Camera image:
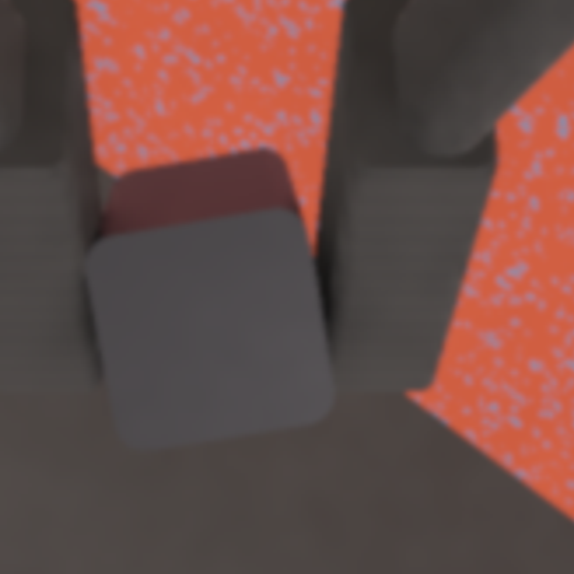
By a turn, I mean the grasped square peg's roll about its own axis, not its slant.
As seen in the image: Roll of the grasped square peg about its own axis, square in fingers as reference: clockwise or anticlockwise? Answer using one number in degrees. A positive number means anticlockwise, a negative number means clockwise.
9.7
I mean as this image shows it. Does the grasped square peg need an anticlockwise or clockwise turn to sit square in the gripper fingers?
clockwise
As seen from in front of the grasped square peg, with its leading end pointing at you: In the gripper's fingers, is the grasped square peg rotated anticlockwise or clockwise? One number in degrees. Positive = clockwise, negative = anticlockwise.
9.7
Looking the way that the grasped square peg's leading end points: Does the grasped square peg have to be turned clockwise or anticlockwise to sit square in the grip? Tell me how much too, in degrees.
clockwise, 9.7 deg
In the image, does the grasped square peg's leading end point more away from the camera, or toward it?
away
